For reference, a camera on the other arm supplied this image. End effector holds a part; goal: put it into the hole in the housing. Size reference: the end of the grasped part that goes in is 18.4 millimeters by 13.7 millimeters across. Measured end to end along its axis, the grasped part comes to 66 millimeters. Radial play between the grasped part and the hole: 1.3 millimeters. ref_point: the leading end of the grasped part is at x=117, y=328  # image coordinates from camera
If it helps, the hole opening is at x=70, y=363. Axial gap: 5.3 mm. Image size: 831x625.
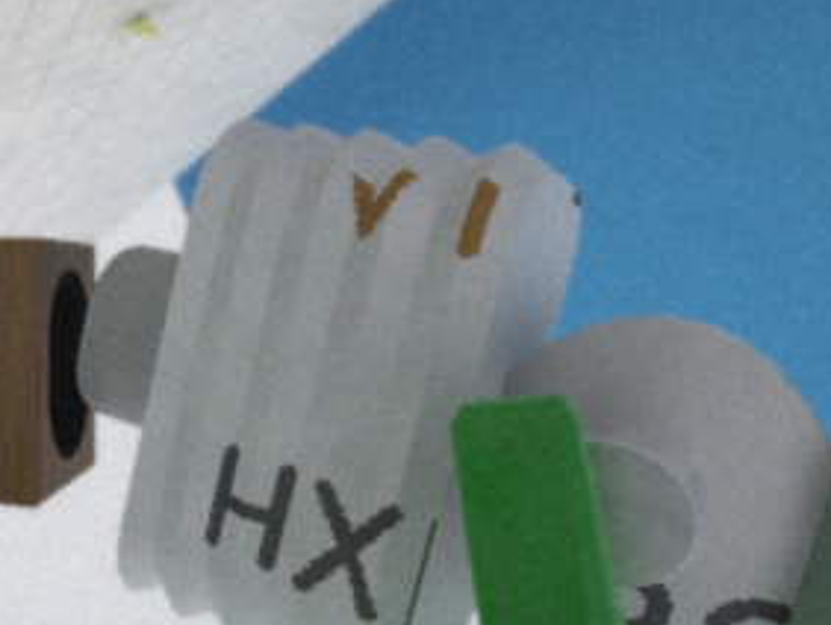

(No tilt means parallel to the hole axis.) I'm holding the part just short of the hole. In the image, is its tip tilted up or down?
Up
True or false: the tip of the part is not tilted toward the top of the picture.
False
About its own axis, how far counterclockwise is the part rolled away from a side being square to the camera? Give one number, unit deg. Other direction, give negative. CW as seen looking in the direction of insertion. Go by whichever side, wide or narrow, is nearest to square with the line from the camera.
8.6
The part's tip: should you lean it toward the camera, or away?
toward
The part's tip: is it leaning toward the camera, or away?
away
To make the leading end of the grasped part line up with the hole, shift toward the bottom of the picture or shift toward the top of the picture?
Down
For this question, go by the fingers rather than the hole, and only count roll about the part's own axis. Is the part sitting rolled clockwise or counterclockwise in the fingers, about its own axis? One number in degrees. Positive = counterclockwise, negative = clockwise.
-5.9
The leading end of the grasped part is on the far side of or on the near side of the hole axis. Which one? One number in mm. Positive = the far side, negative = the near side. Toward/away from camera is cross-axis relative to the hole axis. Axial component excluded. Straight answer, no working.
-1
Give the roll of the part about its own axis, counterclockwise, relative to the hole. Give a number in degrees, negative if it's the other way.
-0.4
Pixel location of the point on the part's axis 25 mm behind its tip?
x=363, y=400
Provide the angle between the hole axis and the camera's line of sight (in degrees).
73.9
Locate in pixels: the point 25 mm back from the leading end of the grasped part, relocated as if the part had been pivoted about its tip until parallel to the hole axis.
x=383, y=334
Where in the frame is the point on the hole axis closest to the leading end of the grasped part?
x=119, y=365
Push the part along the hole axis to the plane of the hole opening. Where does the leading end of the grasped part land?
x=68, y=326
